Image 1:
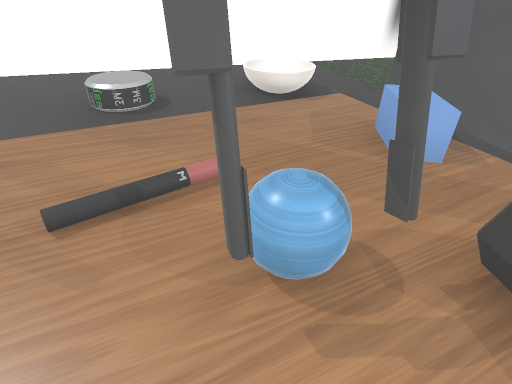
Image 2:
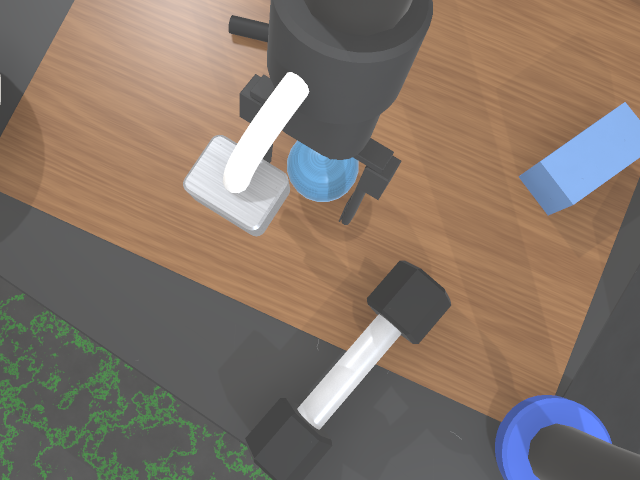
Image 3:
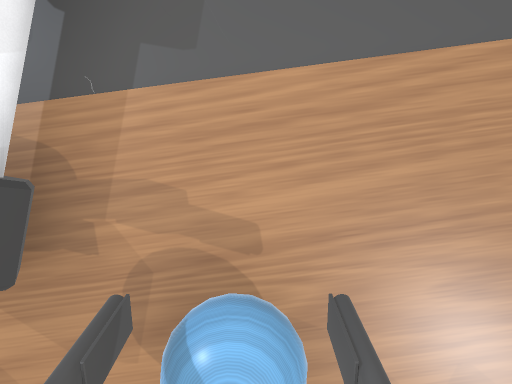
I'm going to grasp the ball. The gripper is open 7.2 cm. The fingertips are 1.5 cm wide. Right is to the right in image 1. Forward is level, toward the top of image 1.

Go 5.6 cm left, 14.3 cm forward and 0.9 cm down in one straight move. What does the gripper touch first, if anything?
Nothing
